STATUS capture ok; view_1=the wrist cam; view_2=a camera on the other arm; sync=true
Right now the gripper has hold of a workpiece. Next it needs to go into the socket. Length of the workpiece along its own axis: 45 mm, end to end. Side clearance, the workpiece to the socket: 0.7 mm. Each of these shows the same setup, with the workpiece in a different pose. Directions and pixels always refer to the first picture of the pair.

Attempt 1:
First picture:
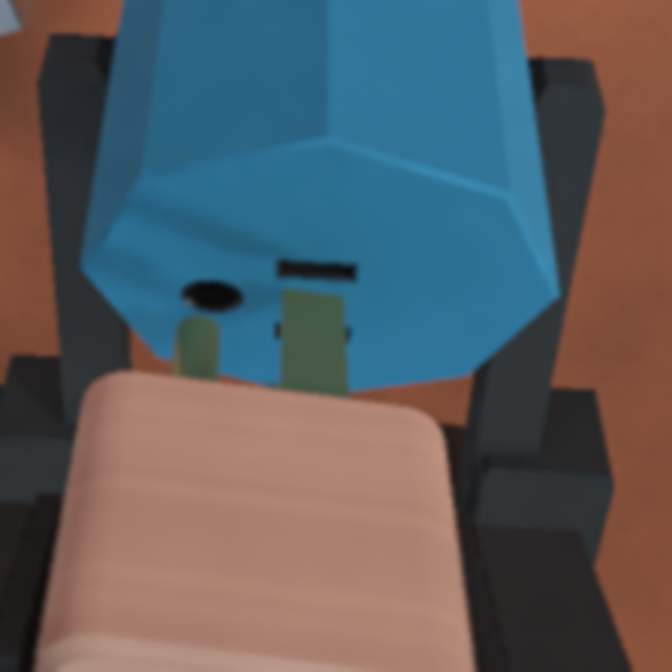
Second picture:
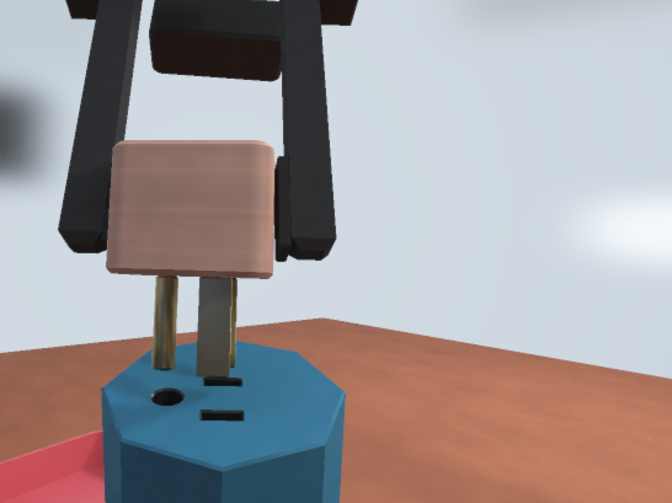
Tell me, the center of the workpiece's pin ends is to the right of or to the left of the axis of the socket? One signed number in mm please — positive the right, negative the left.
-1.1
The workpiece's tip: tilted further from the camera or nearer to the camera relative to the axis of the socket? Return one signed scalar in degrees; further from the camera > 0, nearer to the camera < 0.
18
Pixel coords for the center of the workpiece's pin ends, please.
(254, 336)
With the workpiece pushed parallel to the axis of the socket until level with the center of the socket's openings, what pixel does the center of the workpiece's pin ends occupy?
(256, 291)
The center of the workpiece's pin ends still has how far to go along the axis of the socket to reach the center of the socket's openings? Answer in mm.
5.0 mm

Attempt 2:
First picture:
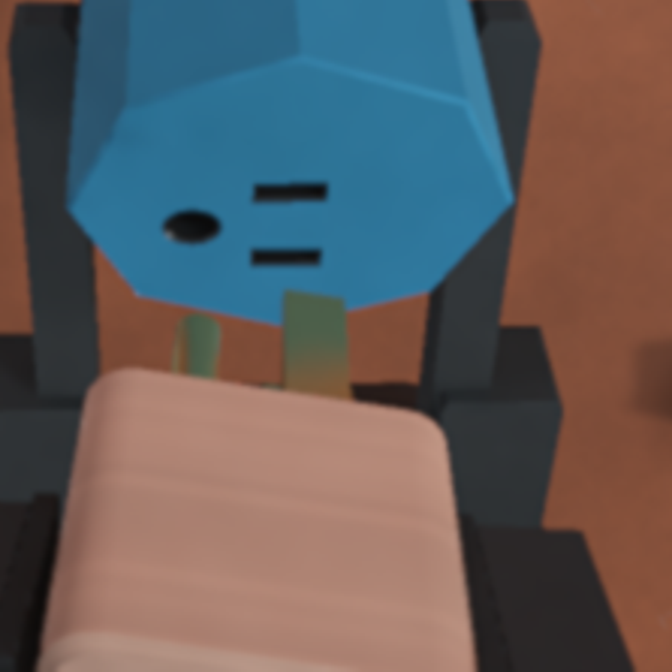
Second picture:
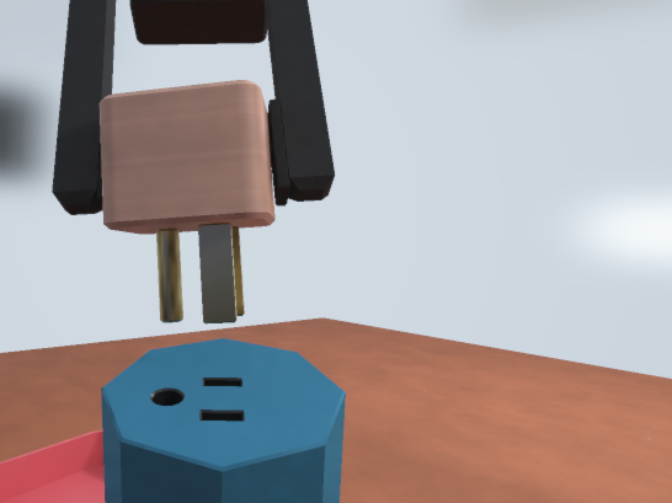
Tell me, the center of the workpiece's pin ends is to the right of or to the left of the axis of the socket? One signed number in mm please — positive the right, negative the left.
0.7
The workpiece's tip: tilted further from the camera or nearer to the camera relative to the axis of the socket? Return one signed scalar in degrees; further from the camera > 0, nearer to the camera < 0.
17
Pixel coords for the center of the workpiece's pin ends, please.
(254, 336)
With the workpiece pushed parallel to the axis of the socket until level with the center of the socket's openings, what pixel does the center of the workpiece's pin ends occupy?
(248, 210)
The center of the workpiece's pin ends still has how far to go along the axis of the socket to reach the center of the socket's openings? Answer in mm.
15.1 mm

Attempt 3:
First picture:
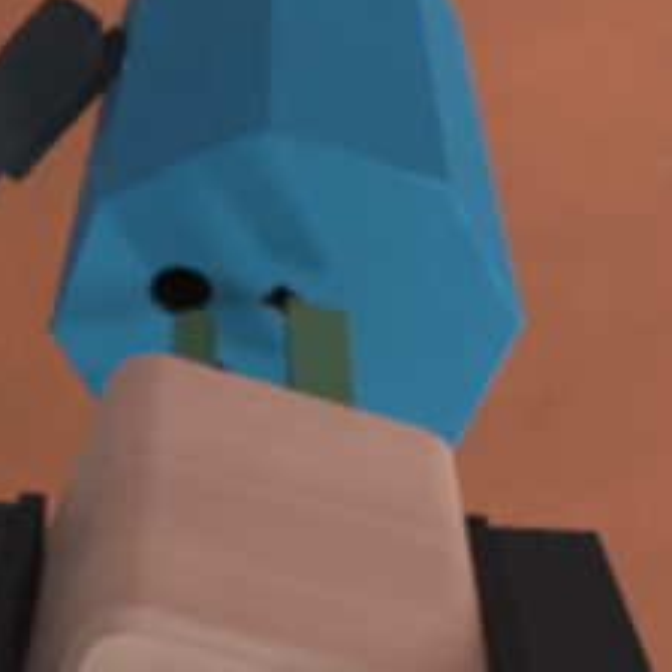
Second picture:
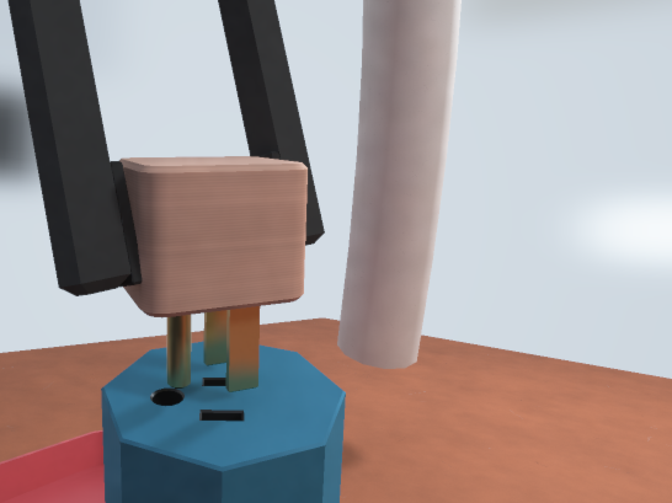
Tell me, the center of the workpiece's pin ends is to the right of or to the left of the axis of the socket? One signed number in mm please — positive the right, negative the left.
2.8
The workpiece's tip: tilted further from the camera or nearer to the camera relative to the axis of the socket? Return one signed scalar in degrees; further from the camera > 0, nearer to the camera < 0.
2
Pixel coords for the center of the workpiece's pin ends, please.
(247, 340)
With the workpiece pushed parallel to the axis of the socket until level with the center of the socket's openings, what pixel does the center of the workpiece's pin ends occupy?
(248, 320)
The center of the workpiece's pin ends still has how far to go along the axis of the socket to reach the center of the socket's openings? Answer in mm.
2.8 mm

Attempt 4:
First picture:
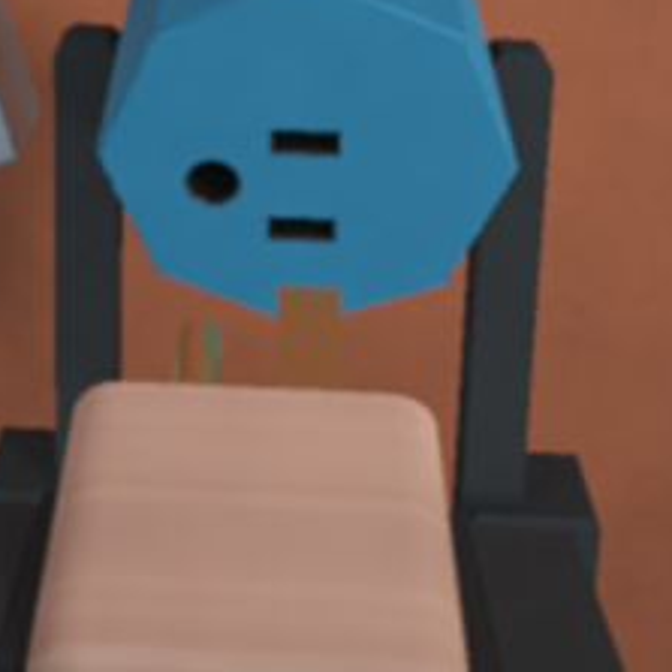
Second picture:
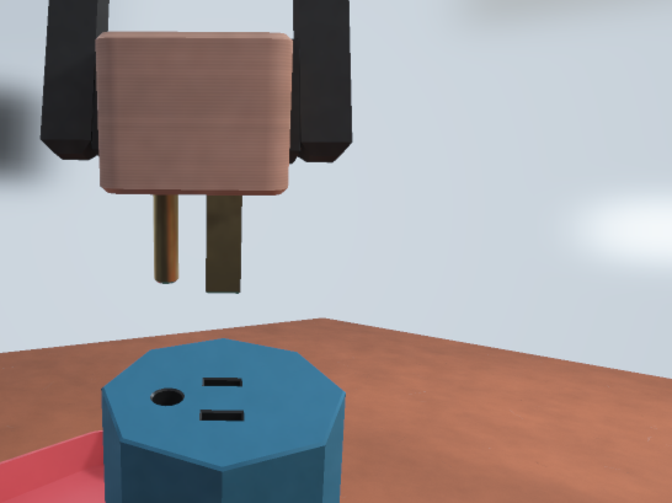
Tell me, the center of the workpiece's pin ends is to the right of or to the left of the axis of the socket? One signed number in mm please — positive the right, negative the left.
0.0
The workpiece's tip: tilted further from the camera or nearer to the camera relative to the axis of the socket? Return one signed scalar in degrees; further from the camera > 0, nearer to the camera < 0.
0
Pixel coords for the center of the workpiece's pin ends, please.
(256, 336)
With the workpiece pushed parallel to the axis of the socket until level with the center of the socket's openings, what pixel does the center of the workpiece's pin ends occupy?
(261, 185)
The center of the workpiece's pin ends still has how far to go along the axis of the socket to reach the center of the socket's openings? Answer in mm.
24.4 mm

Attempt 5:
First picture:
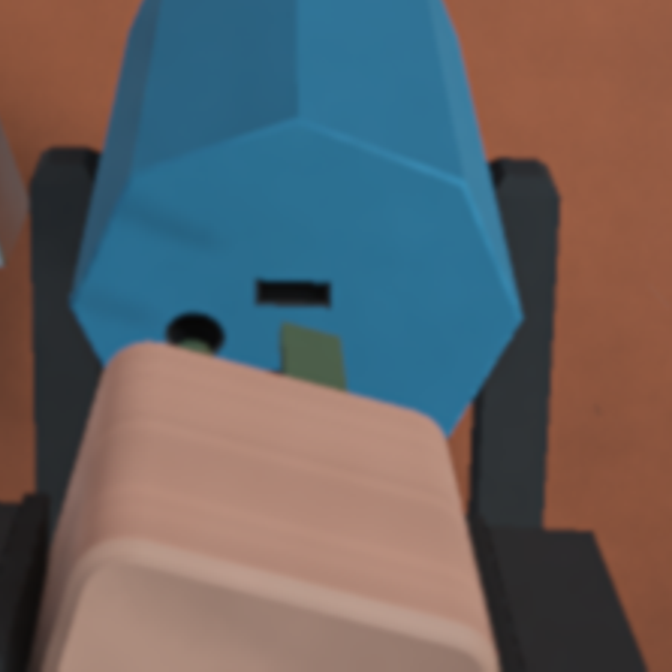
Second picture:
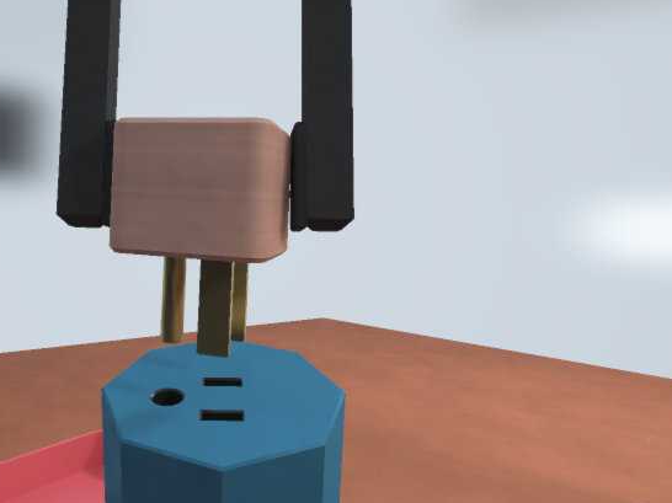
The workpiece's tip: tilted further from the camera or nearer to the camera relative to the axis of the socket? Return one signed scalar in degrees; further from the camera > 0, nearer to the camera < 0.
10
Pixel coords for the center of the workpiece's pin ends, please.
(245, 373)
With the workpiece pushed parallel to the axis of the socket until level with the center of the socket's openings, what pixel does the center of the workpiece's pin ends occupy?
(247, 309)
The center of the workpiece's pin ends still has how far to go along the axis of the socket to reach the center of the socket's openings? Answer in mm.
9.5 mm
